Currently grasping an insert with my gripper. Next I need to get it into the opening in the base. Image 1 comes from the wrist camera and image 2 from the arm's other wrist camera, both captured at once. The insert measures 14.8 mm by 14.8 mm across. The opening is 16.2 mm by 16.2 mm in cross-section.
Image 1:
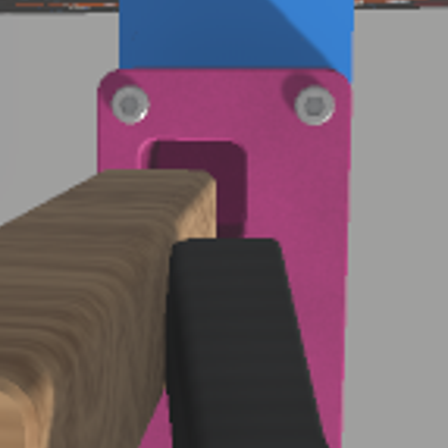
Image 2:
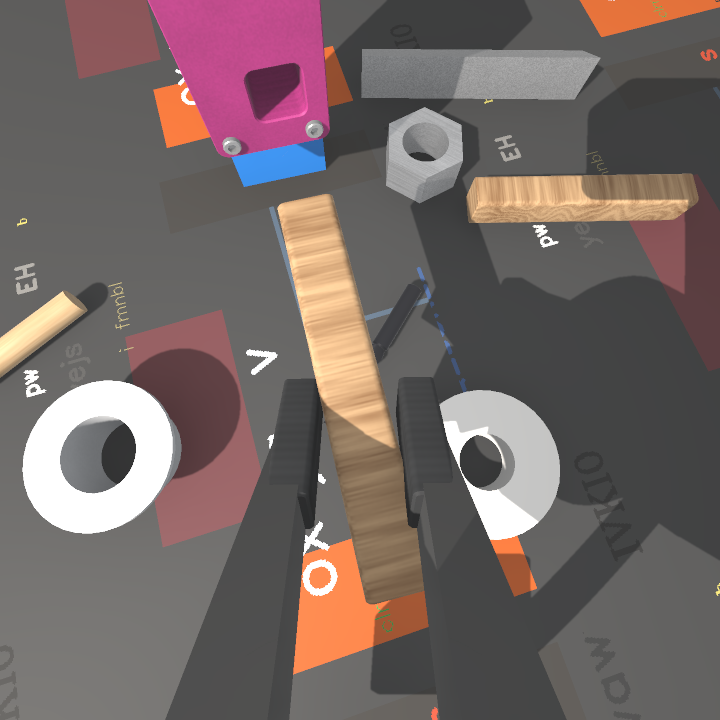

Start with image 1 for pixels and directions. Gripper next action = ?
It's lined up and straight, so push it straight in.
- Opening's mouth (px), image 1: (191, 192)
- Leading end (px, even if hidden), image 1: (154, 229)
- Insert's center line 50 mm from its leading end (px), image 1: (73, 316)
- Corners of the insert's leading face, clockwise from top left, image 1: (99, 171), (213, 173), (211, 287), (98, 282)
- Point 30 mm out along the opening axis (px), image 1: (168, 217)
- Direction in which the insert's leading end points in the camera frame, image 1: [0.24, -0.12, 0.96]
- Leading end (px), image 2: (307, 214)
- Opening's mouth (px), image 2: (277, 95)
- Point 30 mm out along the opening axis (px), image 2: (298, 179)
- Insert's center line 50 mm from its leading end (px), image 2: (350, 389)
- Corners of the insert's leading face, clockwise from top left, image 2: (277, 203), (330, 192), (333, 224), (287, 234)
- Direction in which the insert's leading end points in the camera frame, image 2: [-0.24, -0.95, 0.22]
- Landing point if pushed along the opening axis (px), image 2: (278, 95)
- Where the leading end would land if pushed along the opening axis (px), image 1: (189, 191)
